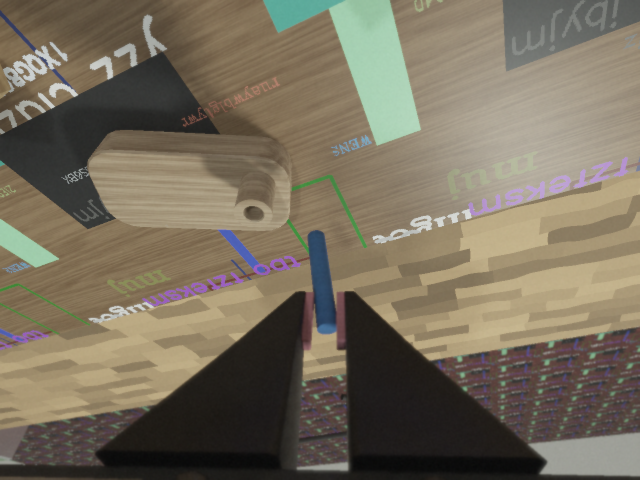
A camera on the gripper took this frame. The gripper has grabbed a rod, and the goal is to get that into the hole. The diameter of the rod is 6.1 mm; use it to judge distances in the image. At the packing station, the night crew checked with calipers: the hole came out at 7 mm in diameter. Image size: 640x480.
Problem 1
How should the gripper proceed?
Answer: Tilt the rod's tail end 5° left, pivoting on its tip. Move the rod 22.2 mm left and 3.1 mm to the near side. Then slide it straight in.

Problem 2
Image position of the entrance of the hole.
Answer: [253, 214]

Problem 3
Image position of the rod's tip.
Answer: [316, 236]

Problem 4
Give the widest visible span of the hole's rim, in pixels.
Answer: 21

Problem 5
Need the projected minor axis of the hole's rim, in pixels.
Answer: 15

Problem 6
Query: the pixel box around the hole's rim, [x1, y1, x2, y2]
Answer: [243, 206, 263, 221]

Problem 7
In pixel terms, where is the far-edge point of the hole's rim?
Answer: [253, 221]

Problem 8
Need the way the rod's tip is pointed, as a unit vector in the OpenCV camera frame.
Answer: [-0.10, -0.71, 0.69]

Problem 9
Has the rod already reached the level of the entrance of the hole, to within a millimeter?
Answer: No

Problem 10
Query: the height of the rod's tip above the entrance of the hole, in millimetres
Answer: 5.2

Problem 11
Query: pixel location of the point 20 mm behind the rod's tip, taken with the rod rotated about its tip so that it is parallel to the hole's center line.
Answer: [316, 282]

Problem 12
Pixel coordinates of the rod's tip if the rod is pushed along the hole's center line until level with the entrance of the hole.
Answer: [315, 225]
